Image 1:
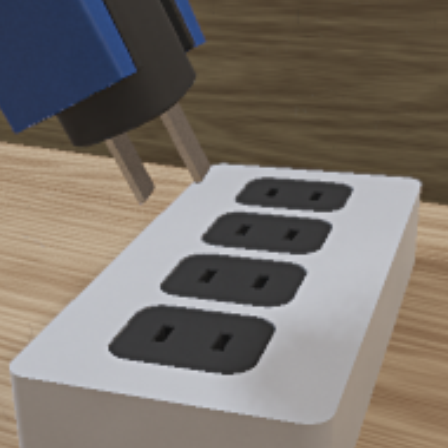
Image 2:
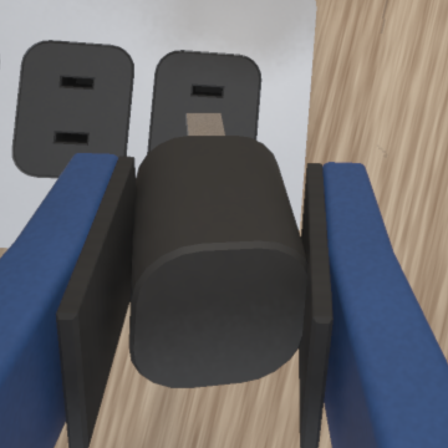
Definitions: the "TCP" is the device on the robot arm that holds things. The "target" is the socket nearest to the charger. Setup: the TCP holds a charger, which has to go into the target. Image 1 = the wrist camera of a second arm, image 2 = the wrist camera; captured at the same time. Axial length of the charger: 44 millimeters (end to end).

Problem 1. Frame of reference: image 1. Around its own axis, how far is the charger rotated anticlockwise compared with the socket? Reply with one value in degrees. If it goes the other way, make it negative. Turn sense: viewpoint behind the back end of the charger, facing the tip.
1.0

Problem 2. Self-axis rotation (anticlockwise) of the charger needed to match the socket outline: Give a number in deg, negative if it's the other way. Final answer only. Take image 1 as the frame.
-1.0
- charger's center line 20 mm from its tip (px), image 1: [126, 94]
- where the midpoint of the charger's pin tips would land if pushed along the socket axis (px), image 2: [205, 128]
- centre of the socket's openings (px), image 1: [192, 337]
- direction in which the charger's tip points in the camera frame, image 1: [0.46, 0.81, 0.37]
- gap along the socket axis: 32.5 mm

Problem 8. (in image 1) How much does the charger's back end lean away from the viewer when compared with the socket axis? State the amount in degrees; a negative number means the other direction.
0.8

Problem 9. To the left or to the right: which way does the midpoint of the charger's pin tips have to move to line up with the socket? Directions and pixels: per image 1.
right

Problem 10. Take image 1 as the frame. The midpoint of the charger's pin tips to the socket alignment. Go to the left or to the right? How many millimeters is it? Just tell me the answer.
right, 2.3 mm
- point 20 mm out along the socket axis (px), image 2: [202, 126]
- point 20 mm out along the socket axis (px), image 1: [189, 247]
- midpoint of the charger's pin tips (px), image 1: [175, 186]

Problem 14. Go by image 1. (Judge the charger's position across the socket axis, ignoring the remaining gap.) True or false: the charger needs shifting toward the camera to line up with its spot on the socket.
True
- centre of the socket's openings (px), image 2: [205, 118]
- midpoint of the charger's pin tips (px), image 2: [200, 145]

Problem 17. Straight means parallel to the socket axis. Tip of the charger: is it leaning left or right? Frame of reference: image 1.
Right.
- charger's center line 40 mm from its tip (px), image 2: [220, 297]
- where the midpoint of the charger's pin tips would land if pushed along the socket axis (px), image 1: [181, 335]

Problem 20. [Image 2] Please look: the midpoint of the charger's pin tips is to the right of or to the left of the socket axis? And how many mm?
right, 0.1 mm
